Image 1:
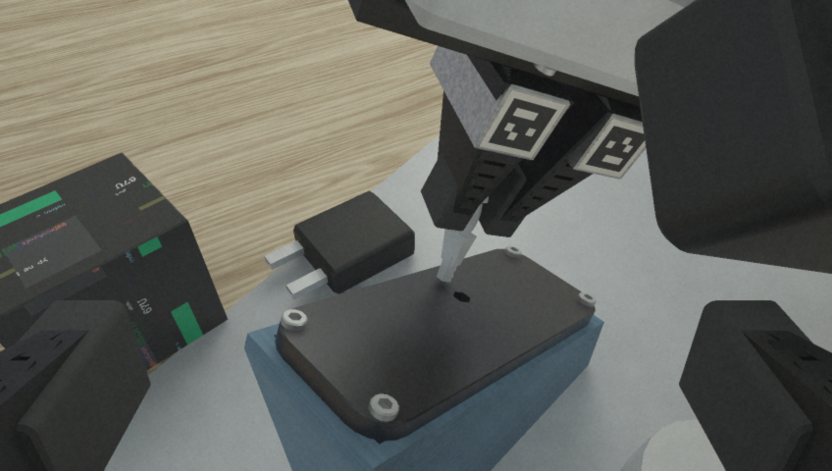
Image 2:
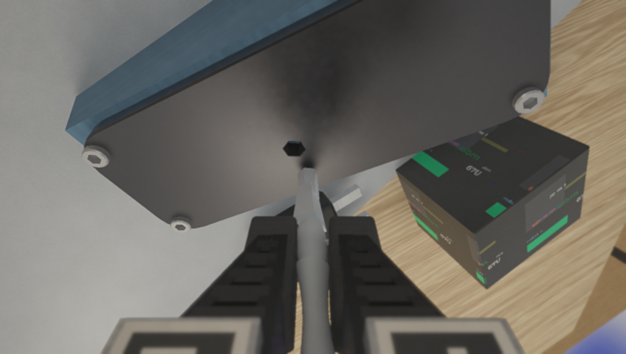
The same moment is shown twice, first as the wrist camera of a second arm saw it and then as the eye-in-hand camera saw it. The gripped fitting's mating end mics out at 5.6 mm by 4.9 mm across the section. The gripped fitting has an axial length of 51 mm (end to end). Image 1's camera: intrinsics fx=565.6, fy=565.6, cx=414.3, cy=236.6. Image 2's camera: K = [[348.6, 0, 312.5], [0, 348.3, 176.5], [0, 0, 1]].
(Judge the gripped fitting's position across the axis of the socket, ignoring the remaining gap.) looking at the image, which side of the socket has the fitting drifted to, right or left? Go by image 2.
right

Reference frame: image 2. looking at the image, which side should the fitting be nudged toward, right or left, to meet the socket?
left

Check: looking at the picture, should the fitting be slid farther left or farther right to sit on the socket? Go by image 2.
Farther left

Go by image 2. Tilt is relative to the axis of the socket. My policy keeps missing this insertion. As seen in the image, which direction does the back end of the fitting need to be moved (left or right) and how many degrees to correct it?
Left, 2 degrees

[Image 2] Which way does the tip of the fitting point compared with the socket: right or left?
Left

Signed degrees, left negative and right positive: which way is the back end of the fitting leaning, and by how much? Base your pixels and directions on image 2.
+2°

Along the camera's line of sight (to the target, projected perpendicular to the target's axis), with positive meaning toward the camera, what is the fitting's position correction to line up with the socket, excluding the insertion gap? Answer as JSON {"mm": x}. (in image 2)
{"mm": 7.8}
